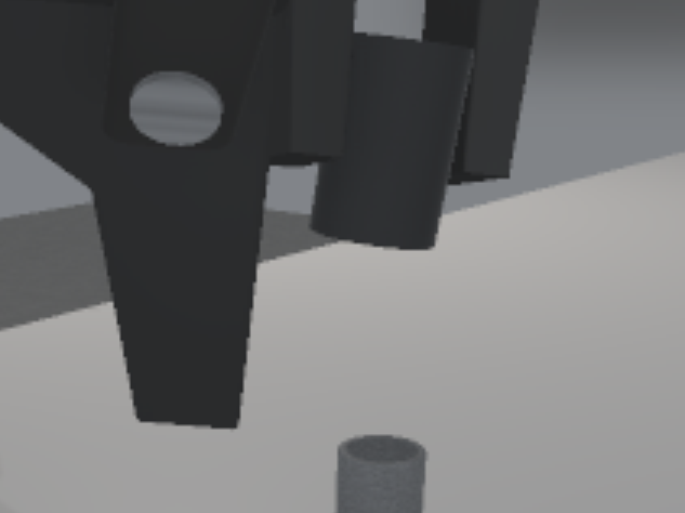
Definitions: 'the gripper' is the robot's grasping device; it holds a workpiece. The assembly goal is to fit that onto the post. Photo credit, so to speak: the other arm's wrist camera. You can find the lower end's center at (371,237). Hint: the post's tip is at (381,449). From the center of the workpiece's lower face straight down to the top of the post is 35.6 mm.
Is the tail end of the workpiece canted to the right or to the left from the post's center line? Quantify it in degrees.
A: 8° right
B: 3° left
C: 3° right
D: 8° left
A

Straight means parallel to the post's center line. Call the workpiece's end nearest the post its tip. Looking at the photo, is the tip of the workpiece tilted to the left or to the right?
To the left.

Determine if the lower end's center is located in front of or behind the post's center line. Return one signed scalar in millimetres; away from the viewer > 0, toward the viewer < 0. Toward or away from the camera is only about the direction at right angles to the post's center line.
-2

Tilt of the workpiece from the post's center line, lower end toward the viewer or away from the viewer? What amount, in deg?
toward, 4°

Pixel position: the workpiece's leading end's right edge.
(434,247)

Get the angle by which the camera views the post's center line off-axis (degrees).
69°

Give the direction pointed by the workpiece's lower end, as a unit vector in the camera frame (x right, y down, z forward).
[-0.13, 0.93, 0.35]

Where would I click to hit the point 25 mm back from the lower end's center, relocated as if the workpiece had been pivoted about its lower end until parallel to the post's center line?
(378,66)

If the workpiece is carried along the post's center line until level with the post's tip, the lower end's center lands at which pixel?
(362,451)

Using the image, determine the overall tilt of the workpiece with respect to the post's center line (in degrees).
9°
